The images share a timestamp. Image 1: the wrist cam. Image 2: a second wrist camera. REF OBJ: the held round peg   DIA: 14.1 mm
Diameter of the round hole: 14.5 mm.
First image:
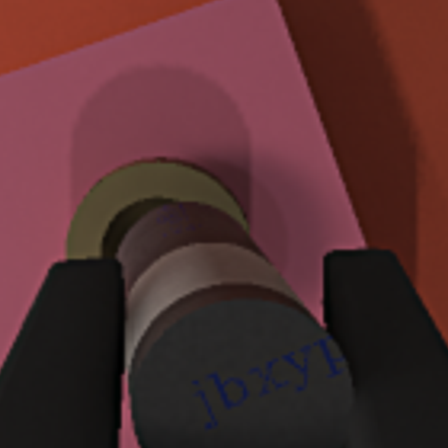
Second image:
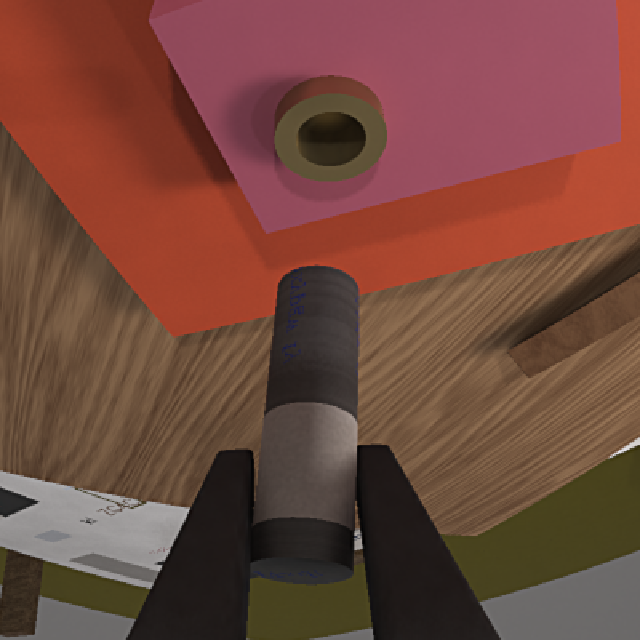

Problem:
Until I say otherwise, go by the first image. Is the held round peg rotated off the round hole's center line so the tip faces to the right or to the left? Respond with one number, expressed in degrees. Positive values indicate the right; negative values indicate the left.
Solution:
-5
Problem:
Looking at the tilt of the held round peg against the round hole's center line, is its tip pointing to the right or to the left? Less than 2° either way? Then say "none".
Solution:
Left
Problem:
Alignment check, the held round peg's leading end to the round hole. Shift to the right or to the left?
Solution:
Left
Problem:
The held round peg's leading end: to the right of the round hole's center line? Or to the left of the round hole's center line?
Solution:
Right
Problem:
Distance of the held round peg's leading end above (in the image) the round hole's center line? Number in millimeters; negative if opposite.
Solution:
+4.3
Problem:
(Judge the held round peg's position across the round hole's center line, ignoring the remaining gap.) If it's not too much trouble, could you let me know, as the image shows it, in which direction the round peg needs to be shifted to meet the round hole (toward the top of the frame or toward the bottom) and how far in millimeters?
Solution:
Toward the bottom of the frame, 4.3 mm
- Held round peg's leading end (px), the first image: (187, 271)
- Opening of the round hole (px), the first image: (158, 254)
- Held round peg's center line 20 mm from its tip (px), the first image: (204, 313)
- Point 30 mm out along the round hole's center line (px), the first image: (146, 301)
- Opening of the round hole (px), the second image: (331, 140)
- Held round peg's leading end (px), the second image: (318, 292)
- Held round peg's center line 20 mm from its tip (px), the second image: (312, 392)
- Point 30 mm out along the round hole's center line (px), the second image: (342, 248)
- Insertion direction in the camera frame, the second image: [-0.02, -0.72, 0.69]
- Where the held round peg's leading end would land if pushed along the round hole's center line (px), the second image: (309, 155)
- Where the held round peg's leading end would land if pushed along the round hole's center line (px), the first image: (193, 220)
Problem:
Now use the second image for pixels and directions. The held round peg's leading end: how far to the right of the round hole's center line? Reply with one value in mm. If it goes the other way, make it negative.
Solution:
-4.7
